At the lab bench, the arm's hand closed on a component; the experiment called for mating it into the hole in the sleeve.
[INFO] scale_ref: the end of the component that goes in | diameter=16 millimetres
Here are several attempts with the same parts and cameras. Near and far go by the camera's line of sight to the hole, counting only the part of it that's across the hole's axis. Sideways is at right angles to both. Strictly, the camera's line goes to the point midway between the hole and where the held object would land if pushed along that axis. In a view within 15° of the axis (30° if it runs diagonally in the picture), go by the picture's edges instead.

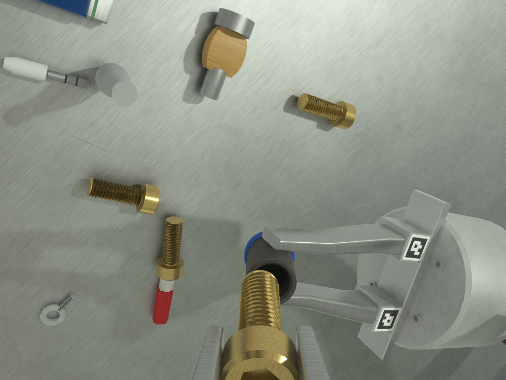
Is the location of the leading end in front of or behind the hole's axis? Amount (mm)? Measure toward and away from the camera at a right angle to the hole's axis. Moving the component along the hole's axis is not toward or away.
In front, 3.1 mm
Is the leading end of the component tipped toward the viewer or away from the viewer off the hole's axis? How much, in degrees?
Toward, 8.3 deg
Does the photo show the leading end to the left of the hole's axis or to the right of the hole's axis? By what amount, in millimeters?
Left, 4.8 mm
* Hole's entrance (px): (270, 282)

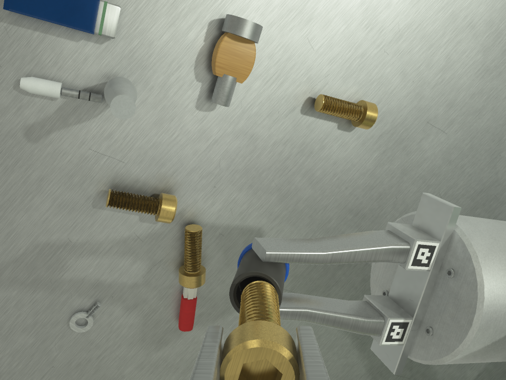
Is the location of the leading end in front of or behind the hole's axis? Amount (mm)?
In front, 0.7 mm
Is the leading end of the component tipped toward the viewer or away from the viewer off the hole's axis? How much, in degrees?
Away, 1.5 deg
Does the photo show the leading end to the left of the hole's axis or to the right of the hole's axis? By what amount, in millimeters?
Right, 1.8 mm
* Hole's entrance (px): (255, 296)

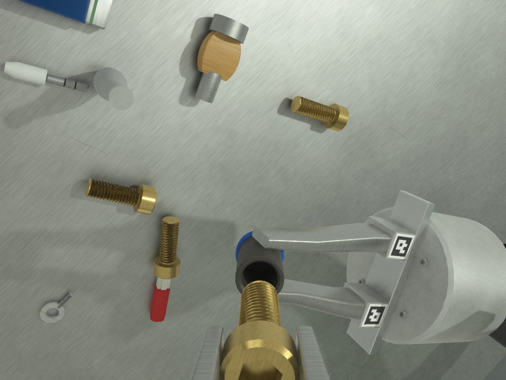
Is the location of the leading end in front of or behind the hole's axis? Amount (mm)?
0.0 mm
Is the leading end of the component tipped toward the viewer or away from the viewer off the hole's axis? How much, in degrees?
0.0 deg
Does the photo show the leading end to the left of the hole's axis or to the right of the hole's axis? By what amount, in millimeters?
0.0 mm
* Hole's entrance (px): (259, 279)

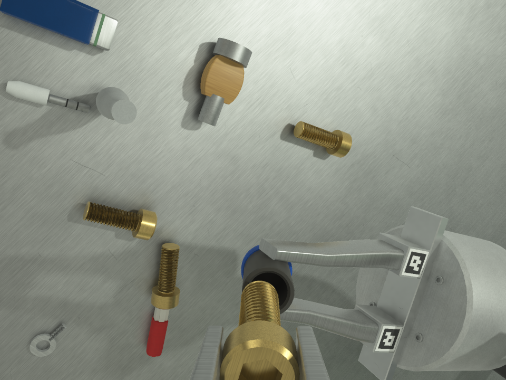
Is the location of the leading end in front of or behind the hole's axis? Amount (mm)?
Behind, 0.5 mm
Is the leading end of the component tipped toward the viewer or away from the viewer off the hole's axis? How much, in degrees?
Toward, 5.7 deg
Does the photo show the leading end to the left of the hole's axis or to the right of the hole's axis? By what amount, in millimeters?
Left, 3.8 mm
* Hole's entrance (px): (268, 292)

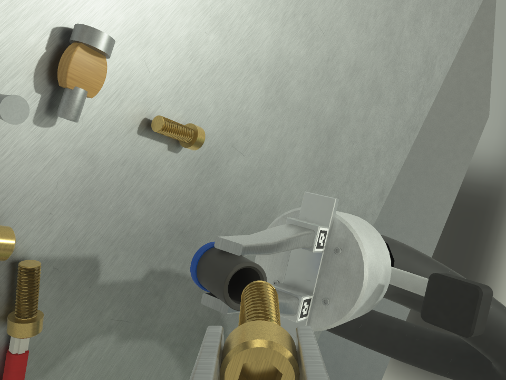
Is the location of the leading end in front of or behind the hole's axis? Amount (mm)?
In front, 0.2 mm
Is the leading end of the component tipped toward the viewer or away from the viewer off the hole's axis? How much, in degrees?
Away, 22.1 deg
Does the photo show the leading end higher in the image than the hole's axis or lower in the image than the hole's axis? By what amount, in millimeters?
Lower, 0.4 mm
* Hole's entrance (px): (245, 286)

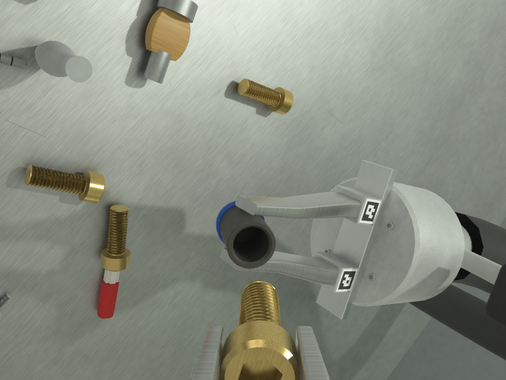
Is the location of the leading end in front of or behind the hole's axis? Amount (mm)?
Behind, 14.9 mm
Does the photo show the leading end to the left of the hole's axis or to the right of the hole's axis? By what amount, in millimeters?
Left, 6.9 mm
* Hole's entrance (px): (251, 245)

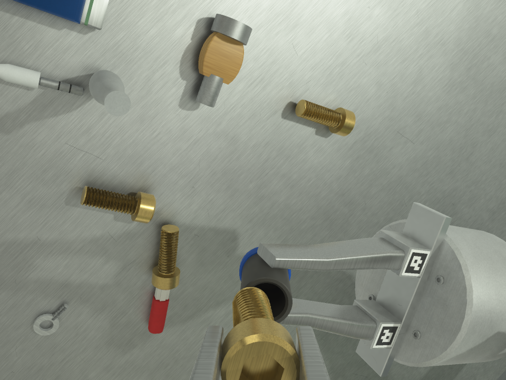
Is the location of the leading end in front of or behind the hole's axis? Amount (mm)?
Behind, 0.1 mm
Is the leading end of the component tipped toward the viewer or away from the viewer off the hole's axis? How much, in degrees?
Away, 4.6 deg
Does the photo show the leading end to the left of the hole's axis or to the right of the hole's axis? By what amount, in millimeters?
Left, 6.5 mm
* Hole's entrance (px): (265, 302)

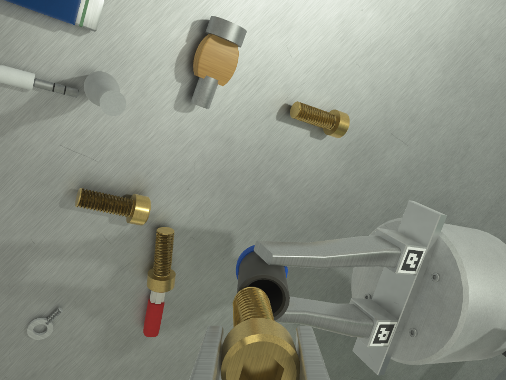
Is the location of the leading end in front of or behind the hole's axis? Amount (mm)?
Behind, 1.4 mm
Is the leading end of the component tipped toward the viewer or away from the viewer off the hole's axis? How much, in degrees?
Away, 3.6 deg
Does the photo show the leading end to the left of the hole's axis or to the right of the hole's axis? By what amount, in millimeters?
Left, 5.2 mm
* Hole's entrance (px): (263, 299)
